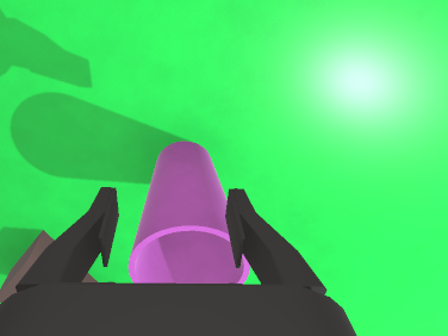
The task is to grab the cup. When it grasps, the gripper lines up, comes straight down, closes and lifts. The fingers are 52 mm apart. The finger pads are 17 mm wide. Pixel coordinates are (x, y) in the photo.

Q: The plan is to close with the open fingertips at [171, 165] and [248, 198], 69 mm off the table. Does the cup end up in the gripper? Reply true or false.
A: false
